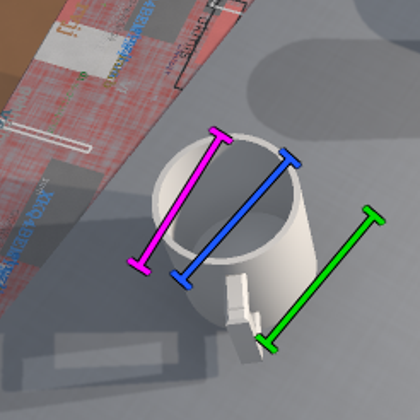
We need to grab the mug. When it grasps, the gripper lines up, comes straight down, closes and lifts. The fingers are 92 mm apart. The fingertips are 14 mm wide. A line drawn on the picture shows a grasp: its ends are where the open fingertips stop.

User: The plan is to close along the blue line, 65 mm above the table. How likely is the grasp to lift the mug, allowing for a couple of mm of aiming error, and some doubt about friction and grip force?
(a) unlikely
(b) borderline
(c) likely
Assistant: c
